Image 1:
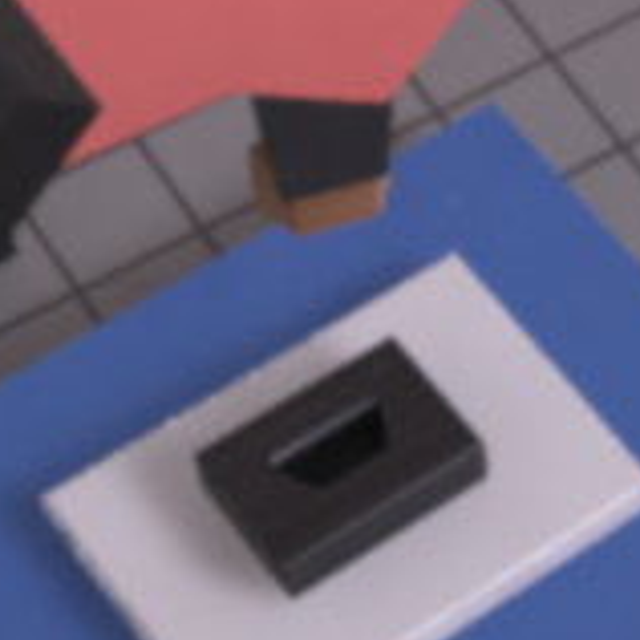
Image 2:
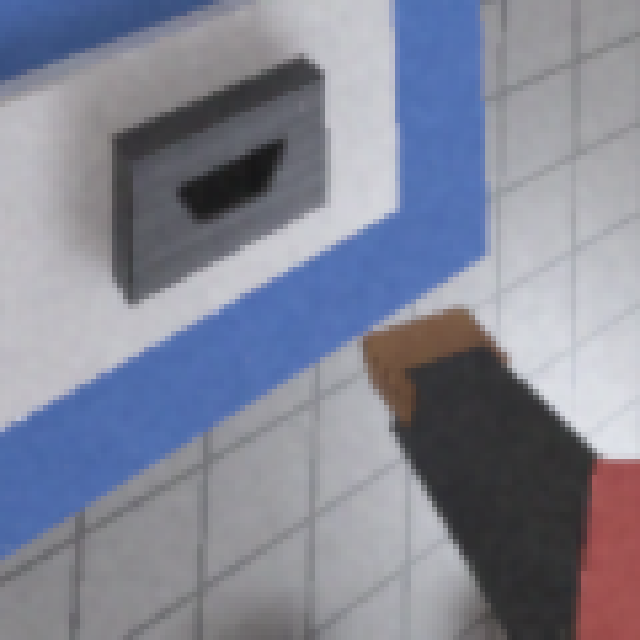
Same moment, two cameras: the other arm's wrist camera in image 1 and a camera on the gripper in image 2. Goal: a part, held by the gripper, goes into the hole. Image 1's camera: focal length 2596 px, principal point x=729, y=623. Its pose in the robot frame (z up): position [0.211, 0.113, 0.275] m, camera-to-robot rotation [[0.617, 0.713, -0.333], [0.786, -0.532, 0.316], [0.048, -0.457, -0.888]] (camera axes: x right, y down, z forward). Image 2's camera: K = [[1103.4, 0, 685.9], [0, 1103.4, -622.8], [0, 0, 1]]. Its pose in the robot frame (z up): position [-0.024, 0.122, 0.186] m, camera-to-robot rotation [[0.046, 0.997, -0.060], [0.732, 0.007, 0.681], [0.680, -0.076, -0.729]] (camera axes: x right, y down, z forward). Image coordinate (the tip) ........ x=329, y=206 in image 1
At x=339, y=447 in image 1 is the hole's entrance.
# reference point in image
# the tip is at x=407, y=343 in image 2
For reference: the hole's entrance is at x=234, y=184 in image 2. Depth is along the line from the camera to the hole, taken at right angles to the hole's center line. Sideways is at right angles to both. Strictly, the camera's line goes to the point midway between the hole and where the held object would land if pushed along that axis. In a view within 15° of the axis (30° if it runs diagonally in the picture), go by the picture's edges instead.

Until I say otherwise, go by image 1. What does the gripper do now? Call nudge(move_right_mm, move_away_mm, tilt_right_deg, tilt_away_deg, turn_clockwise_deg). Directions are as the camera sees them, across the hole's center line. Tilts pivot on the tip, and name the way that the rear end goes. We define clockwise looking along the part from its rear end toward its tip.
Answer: nudge(-2.8, -1.4, -2, 4, -17)
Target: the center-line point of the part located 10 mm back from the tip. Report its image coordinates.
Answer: x=324, y=148
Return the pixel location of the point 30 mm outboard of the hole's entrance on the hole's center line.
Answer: x=314, y=293
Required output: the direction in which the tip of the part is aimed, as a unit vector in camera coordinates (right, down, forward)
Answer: [-0.10, 0.40, 0.91]
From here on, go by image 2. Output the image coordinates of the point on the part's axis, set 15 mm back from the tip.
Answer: x=481, y=439
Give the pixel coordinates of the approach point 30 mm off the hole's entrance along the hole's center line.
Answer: x=332, y=301
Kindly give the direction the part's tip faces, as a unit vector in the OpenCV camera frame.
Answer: [-0.68, 0.00, 0.73]
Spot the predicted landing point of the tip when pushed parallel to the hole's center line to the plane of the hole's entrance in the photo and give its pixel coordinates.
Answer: x=257, y=173
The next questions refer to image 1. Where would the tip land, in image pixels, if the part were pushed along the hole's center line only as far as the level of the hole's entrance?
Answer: x=362, y=433
